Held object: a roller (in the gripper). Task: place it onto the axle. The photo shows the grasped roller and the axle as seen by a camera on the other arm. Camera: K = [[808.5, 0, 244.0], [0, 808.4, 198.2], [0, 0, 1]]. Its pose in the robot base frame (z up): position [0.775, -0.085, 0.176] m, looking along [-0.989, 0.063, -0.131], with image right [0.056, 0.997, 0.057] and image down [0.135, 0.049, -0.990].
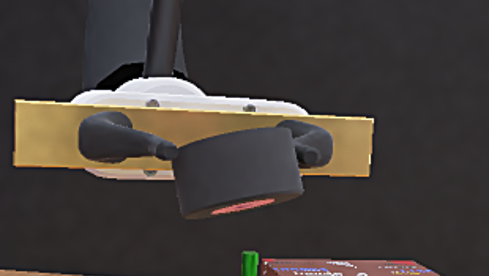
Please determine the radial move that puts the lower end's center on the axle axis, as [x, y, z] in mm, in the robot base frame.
[9.4, 2.1, 0.0]
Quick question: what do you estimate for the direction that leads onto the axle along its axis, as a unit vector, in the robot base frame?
[0.00, 0.00, -1.00]
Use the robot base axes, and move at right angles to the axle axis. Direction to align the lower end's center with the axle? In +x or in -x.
+x
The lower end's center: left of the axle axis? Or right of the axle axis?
Left
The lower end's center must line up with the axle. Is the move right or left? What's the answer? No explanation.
Right
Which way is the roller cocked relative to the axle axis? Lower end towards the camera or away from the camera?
Towards
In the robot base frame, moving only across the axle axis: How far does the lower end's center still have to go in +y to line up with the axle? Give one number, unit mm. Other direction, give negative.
2
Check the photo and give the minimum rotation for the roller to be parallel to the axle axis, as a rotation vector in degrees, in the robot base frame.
[-14, 14, 0]
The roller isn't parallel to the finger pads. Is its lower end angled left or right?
Right
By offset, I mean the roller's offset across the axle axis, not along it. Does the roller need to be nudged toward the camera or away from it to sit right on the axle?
Toward it
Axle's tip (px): [250, 252]
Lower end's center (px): [243, 206]
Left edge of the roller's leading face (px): [182, 218]
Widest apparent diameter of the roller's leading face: 124 px
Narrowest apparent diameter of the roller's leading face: 11 px
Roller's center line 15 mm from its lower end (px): [233, 156]
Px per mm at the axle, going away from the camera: 0.7
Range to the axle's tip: 22.6 cm
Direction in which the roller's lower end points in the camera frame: [0.20, 0.97, -0.10]
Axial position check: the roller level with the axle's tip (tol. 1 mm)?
No
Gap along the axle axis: 12 mm
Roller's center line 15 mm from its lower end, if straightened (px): [246, 154]
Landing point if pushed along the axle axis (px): [241, 245]
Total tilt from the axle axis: 20°
